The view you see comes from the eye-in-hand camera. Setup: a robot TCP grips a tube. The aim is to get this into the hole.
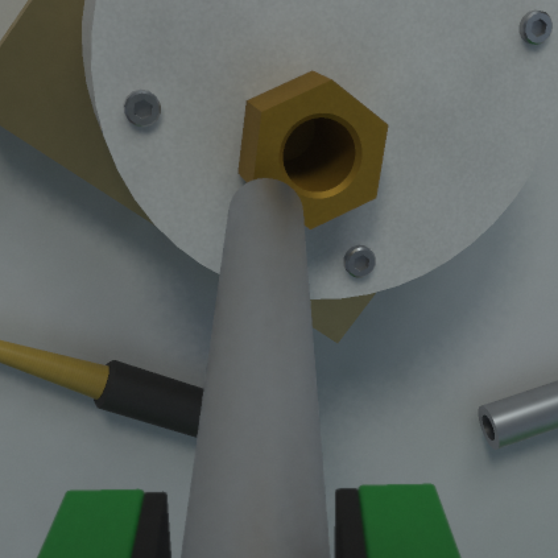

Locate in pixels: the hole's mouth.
[321, 156]
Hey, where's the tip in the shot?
[265, 214]
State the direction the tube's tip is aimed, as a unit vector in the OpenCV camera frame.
[-0.04, -0.40, 0.91]
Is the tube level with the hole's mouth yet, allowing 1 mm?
no
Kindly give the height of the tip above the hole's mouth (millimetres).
5 mm
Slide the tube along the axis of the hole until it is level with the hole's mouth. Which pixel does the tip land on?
[258, 206]
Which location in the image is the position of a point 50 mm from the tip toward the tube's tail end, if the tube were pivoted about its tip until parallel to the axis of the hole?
[359, 321]
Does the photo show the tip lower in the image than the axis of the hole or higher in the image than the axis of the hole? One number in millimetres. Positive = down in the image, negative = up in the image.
8
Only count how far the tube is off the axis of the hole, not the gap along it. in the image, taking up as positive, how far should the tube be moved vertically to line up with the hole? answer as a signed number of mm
+8 mm
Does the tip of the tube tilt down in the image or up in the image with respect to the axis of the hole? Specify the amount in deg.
up, 4 degrees
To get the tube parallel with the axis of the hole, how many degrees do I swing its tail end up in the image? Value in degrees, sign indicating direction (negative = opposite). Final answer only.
4
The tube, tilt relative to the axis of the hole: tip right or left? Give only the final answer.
right
